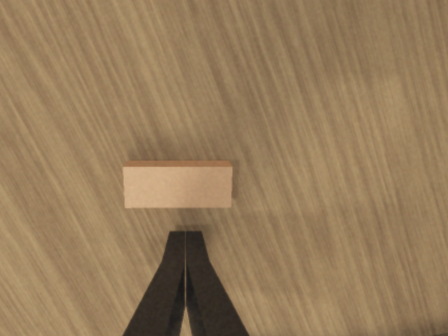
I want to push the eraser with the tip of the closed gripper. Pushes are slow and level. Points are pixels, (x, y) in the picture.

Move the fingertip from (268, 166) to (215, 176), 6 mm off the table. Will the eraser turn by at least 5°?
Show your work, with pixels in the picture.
In the picture, it goes mostly left.
The center of mass is at (178, 183).
The push's line passes through the center of mass.
Pushing left, through the center of mass, slides it with almost no turn.
Answer: No.
